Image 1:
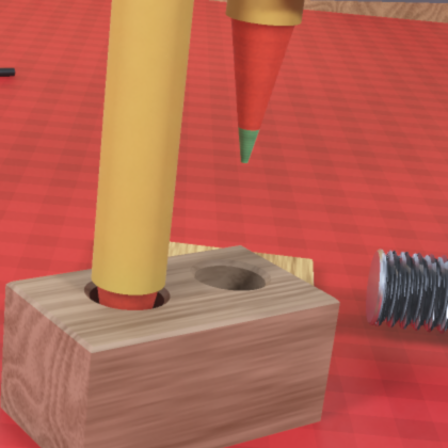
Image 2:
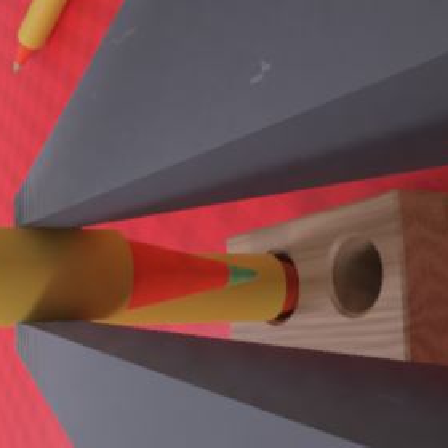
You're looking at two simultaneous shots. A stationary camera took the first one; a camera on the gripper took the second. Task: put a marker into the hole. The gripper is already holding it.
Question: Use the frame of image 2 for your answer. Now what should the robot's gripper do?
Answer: It's lined up and straight, so slide it straight in.
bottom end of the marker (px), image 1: (244, 162)
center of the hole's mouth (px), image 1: (230, 274)
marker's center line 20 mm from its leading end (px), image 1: (256, 67)
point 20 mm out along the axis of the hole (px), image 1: (241, 186)
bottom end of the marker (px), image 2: (255, 274)
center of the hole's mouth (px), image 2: (353, 274)
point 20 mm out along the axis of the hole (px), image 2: (278, 274)
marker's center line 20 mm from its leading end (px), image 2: (163, 274)
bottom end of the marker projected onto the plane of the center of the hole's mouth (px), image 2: (352, 274)
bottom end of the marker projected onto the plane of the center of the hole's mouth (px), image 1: (230, 274)
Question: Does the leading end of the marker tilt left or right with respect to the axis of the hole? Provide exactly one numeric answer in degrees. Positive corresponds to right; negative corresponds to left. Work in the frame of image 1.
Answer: -0.4
